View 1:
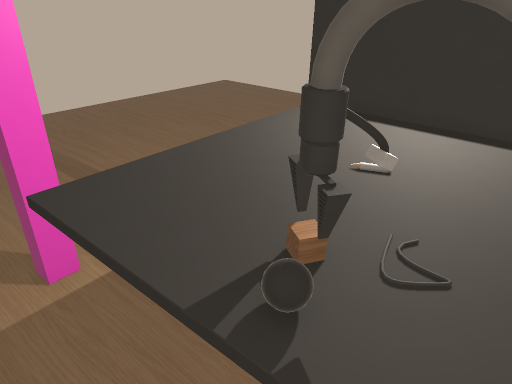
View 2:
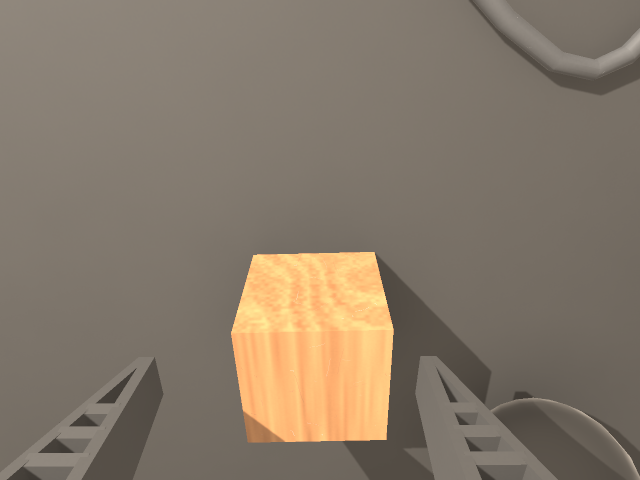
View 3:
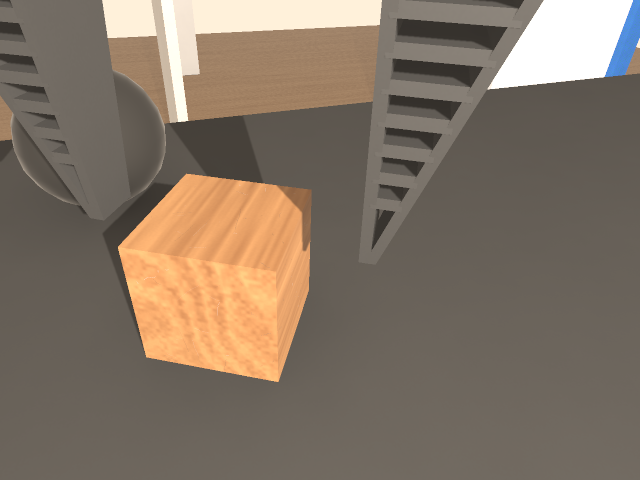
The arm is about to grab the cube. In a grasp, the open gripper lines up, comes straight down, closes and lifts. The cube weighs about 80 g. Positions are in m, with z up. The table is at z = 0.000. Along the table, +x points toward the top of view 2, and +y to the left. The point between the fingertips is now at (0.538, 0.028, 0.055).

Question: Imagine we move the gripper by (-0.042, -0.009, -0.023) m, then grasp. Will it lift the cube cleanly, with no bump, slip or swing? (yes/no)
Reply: yes
